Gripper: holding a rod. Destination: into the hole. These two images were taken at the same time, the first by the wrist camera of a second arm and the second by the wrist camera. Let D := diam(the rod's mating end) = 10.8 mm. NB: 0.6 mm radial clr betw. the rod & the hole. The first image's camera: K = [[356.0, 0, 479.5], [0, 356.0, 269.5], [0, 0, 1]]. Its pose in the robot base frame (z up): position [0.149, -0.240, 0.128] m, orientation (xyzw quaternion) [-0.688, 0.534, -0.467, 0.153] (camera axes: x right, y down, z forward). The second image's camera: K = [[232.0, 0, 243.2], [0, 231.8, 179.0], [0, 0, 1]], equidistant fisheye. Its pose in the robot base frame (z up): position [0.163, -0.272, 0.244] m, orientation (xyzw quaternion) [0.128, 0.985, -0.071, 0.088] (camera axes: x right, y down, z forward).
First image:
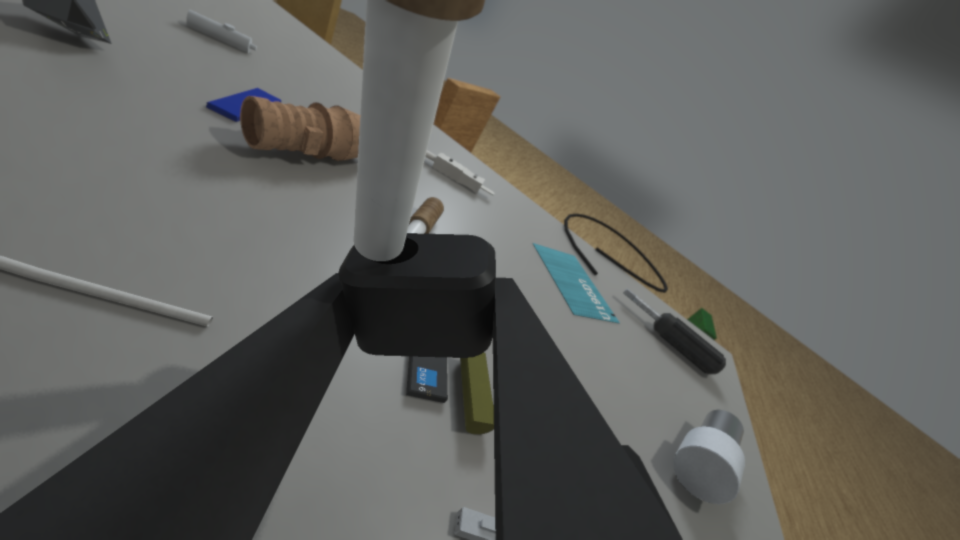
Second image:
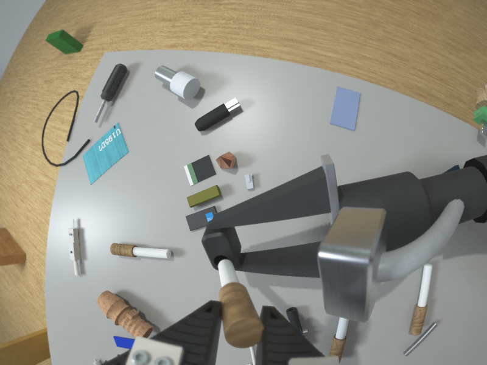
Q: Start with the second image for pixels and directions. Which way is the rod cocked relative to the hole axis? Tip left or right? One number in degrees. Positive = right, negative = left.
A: -7.7
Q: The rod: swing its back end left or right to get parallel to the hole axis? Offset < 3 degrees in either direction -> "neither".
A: left
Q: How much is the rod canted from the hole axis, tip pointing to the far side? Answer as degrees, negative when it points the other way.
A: 24.2
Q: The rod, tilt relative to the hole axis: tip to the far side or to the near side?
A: far side
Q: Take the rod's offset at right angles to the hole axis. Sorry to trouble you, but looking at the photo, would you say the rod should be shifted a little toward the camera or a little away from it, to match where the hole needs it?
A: toward
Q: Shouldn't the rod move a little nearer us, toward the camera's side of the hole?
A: Yes
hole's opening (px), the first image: (392, 249)
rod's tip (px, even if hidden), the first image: (378, 243)
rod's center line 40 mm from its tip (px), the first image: (404, 70)
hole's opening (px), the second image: (221, 261)
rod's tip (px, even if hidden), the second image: (225, 265)
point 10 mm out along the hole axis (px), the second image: (219, 270)
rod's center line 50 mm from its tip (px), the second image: (233, 294)
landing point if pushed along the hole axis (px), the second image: (225, 263)
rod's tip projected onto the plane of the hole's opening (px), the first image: (380, 255)
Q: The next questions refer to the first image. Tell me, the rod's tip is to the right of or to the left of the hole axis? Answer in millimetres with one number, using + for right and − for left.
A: -2.9
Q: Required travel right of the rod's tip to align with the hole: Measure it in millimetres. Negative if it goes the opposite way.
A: 2.9
